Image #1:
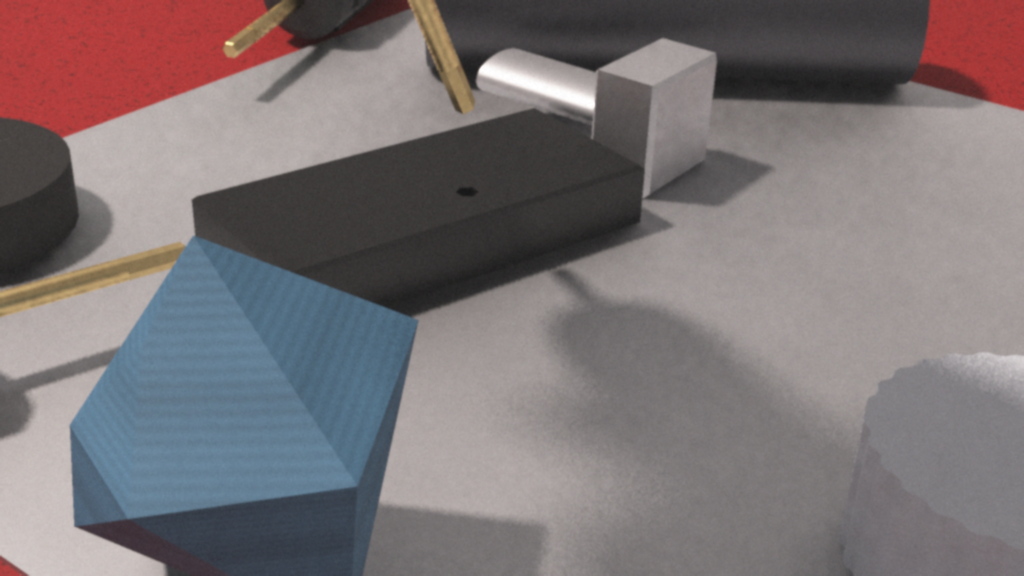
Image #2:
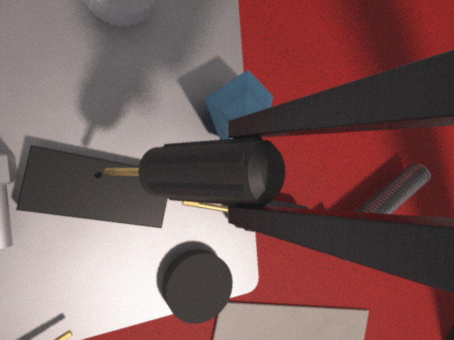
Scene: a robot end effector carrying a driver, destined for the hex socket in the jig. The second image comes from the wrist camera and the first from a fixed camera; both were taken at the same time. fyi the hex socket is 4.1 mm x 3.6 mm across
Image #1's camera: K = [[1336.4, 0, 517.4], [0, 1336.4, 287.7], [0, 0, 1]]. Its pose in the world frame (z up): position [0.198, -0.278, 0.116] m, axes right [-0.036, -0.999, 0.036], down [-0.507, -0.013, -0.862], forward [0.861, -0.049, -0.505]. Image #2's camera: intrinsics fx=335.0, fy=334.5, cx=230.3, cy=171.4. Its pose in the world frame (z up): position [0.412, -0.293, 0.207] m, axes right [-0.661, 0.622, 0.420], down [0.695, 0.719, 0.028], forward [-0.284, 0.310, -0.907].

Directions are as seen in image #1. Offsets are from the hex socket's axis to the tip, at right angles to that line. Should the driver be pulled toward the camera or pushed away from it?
pushed
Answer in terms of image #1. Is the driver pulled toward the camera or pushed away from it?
pulled
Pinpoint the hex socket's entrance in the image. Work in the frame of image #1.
(467, 191)
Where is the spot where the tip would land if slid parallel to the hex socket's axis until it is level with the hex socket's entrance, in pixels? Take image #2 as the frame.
(103, 170)
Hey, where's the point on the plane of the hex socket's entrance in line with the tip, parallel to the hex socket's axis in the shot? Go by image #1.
(464, 200)
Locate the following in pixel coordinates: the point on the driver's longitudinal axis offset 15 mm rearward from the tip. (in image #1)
(438, 41)
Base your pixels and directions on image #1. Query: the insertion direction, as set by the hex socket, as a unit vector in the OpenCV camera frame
[-0.04, 0.86, 0.51]
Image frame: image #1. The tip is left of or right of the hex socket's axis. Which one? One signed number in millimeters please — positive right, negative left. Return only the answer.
-0.5
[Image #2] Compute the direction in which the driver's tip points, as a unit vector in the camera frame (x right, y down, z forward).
[-0.79, 0.00, 0.61]
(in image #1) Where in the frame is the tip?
(465, 106)
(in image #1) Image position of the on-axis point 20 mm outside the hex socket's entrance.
(469, 84)
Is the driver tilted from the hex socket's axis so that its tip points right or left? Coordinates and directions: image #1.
right
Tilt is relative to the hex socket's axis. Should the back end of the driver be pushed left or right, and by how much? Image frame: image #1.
Right, 18°
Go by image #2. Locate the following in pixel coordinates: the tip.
(106, 171)
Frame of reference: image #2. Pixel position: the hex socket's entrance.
(98, 174)
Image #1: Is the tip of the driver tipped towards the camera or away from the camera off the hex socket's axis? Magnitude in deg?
away, 22 degrees
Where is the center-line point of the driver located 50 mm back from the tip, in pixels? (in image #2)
(176, 171)
